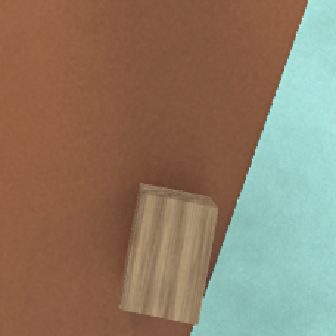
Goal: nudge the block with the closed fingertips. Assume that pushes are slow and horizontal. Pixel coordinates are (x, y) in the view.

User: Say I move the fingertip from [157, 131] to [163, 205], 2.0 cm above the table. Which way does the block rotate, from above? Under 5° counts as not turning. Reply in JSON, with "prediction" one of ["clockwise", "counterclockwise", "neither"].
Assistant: {"prediction": "neither"}
